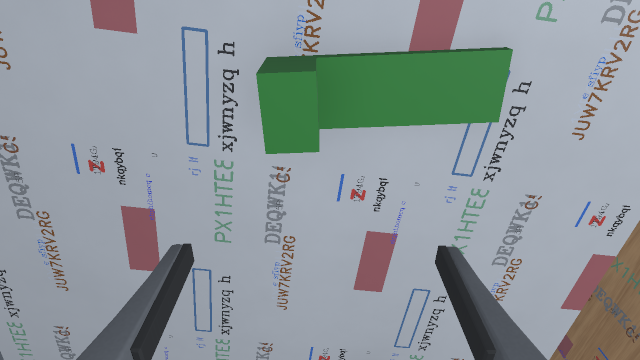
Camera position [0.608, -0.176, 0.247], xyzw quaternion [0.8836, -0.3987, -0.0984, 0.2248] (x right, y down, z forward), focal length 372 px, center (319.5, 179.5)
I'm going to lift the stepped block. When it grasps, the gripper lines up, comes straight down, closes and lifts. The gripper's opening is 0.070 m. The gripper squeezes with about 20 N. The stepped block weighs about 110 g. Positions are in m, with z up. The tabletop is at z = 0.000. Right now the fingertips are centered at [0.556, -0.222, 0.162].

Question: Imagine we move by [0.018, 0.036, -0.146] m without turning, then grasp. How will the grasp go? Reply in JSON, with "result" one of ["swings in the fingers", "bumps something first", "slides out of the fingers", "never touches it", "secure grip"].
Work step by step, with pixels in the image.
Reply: Open fingertips: [230, 39] and [350, 40]
Their height above the table: 0.016 m
Way in: clear.
Between the pads: nothing. They close 0.008 m to the side of it.
Answer: {"result": "never touches it"}

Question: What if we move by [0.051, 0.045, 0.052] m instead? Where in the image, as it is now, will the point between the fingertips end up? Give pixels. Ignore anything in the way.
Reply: [306, 7]
